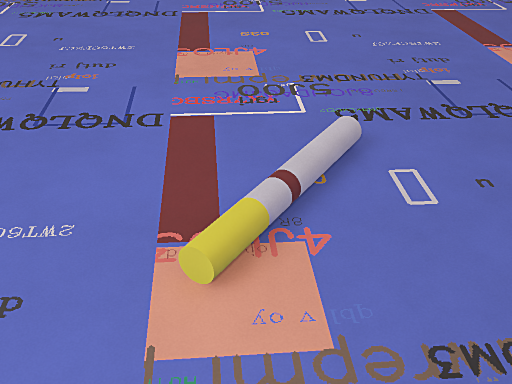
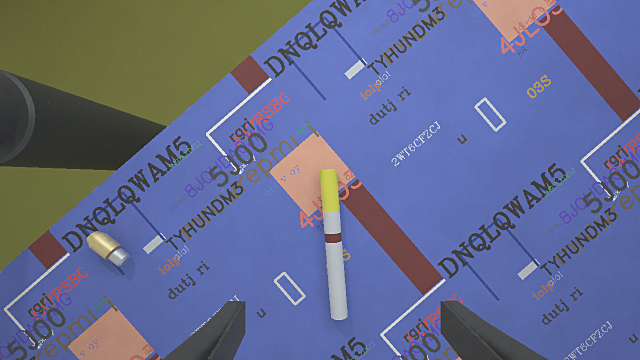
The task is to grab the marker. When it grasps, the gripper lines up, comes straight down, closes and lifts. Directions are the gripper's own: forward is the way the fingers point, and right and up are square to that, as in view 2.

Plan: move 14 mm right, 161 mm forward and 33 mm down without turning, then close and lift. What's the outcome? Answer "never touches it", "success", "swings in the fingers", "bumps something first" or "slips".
success

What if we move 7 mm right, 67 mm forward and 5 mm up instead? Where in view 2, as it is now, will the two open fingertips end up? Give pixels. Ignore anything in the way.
(284, 257) and (406, 257)

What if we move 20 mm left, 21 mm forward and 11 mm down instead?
(214, 317) and (378, 317)
